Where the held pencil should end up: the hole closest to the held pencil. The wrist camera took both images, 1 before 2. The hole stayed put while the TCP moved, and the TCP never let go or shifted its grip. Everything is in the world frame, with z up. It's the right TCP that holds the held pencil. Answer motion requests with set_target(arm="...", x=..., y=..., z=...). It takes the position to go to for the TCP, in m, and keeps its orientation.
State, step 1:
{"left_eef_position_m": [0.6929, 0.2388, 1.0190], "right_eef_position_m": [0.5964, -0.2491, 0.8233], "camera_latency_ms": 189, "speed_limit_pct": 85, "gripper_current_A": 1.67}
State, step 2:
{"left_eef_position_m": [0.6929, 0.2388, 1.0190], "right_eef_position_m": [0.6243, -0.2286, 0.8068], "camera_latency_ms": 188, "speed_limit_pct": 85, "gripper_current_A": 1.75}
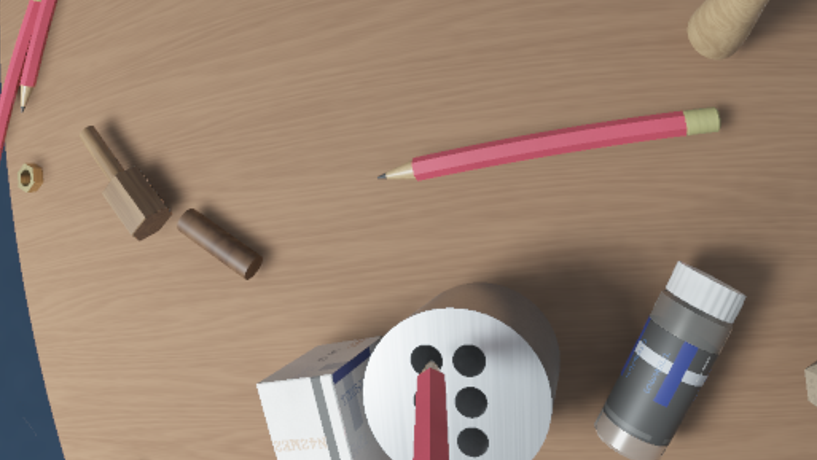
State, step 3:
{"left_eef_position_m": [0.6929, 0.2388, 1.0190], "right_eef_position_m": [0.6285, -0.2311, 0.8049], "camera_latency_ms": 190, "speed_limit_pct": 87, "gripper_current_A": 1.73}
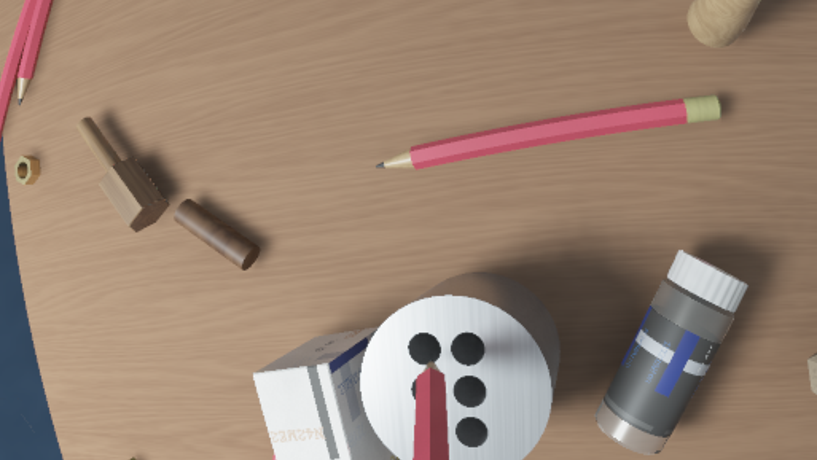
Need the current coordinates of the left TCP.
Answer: [0.6929, 0.2388, 1.0190]
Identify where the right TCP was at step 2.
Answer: [0.6243, -0.2286, 0.8068]
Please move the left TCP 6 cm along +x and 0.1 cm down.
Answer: set_target(arm="left", x=0.7529, y=0.2388, z=1.0180)
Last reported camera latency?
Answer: 190 ms
